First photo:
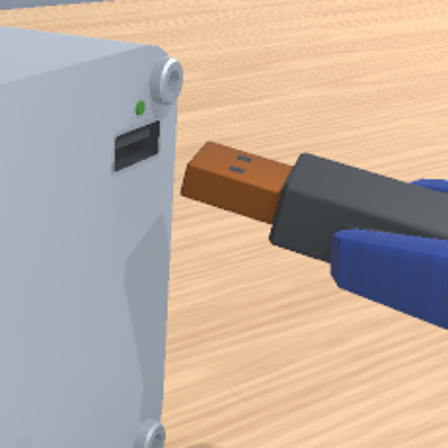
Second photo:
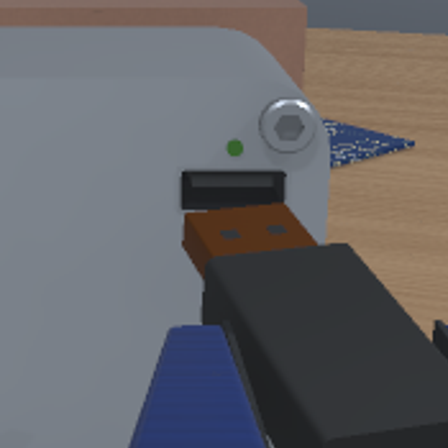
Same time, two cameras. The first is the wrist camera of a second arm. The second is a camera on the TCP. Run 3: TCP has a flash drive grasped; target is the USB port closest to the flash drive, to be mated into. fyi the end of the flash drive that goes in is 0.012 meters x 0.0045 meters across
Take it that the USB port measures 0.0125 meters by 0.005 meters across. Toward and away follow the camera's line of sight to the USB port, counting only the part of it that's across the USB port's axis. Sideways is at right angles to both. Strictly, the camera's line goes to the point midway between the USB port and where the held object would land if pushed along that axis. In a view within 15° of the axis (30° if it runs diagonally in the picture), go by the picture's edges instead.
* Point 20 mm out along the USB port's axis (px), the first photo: [278, 171]
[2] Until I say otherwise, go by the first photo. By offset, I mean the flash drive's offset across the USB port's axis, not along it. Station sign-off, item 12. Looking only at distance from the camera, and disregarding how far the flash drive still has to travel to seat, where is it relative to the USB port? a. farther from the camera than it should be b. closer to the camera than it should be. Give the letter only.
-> b
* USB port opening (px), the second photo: [232, 190]
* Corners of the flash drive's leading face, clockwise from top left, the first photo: [207, 139], [199, 170], [178, 195], [186, 163]
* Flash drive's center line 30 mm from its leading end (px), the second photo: [348, 386]
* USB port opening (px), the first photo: [137, 145]
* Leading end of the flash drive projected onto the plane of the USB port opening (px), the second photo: [223, 199]
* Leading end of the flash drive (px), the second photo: [233, 224]
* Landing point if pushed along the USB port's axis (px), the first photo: [133, 155]
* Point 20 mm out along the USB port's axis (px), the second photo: [257, 248]
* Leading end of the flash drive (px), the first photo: [193, 166]
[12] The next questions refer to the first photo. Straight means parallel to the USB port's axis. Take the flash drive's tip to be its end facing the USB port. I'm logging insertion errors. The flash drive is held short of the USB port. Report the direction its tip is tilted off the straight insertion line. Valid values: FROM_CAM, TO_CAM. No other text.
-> TO_CAM
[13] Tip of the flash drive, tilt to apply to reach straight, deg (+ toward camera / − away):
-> -16°
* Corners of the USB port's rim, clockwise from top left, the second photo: [181, 170], [286, 170], [284, 210], [180, 210]
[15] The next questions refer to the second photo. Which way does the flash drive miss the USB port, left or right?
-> left
